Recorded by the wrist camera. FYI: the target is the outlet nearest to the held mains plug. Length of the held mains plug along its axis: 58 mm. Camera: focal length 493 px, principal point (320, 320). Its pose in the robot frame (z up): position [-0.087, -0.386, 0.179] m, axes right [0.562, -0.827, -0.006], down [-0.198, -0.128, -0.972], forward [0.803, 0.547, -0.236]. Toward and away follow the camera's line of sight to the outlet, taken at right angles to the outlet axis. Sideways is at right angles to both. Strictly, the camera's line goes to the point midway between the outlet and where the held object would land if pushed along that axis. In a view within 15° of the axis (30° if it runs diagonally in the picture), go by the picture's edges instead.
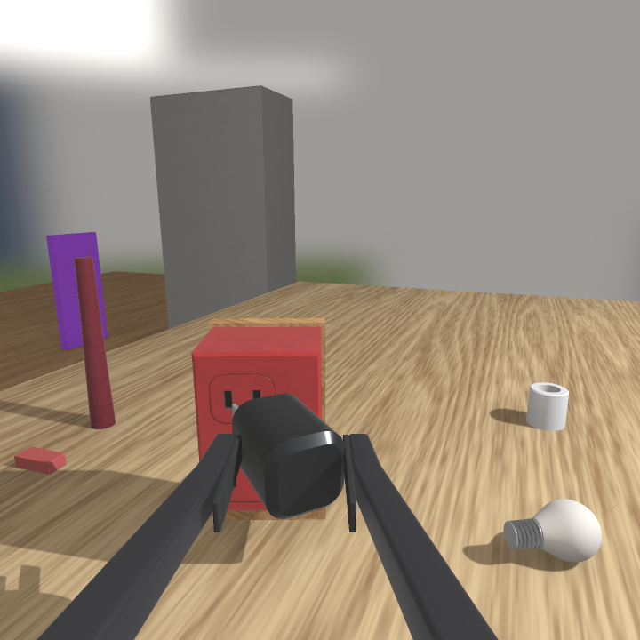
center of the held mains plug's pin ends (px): (249, 407)
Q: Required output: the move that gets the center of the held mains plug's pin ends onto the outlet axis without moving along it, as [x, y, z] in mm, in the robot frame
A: [-3.3, 4.8, -4.2]
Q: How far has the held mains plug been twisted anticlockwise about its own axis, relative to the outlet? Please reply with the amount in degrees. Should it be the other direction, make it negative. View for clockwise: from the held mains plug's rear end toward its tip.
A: 0
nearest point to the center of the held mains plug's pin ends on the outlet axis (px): (235, 417)
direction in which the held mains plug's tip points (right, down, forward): [-0.45, -0.22, 0.87]
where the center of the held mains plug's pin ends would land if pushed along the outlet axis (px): (255, 390)
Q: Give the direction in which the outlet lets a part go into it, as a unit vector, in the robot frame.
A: [0.83, 0.56, 0.00]
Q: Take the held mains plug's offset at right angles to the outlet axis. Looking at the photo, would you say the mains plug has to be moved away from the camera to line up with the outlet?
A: Yes
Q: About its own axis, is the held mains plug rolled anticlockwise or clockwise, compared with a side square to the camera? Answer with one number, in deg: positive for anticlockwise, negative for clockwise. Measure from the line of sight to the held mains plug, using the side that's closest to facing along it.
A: -34
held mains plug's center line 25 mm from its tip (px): (271, 434)
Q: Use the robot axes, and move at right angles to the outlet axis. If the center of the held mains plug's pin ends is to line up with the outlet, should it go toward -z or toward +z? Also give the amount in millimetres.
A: -z, 4.2 mm
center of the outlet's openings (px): (242, 399)
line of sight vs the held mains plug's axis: 30°
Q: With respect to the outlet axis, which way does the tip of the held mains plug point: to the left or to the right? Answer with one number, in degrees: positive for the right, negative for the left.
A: -25
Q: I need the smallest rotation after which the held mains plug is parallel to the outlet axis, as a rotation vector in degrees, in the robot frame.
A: [0, 1, -27]
